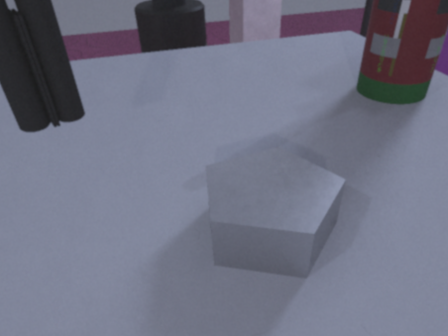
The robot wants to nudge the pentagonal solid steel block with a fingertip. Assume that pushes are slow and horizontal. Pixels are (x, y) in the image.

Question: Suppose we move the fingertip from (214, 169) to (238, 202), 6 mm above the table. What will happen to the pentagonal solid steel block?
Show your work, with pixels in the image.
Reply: In the image, it goes mostly down.
The center of mass is at (269, 208). Projected to the push's height, it's at (268, 218).
The push's line passes left of the center of mass.
Pushing down, left of the center of mass, turns it counterclockwise.
Answer: It slides, and turns counterclockwise by about 10° (seen from above).
